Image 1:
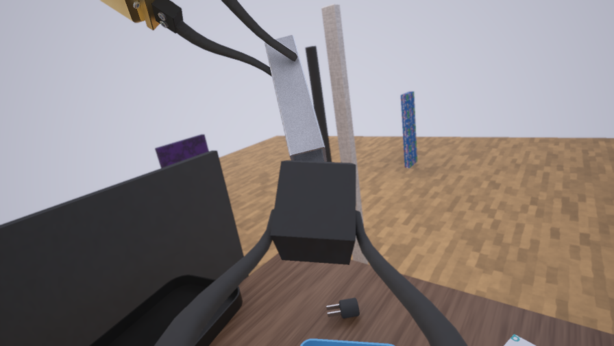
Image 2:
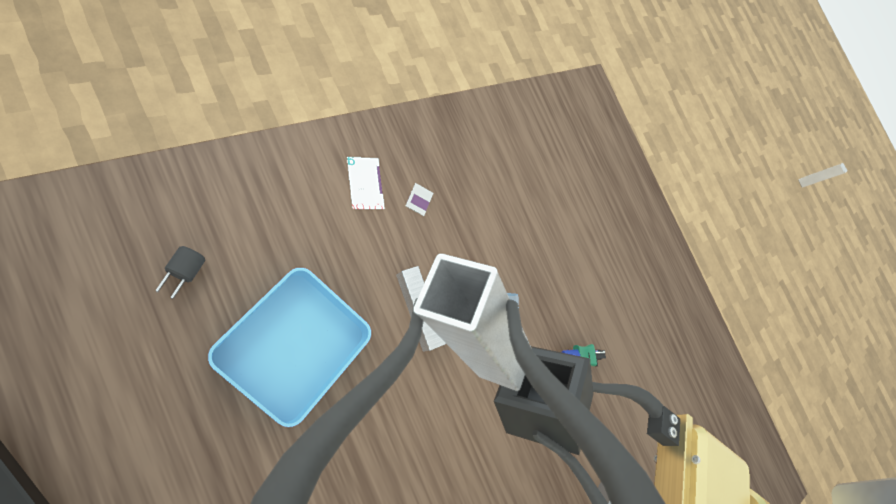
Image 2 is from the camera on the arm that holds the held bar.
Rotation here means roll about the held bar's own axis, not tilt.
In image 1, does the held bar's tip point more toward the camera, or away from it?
toward
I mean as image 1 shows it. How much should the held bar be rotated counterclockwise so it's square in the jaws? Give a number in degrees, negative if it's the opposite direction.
-20
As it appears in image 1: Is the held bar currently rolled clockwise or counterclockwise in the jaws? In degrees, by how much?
20° counterclockwise
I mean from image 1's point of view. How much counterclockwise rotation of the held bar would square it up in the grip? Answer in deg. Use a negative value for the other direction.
-20
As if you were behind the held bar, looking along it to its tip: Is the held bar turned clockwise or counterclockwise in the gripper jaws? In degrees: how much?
20° clockwise
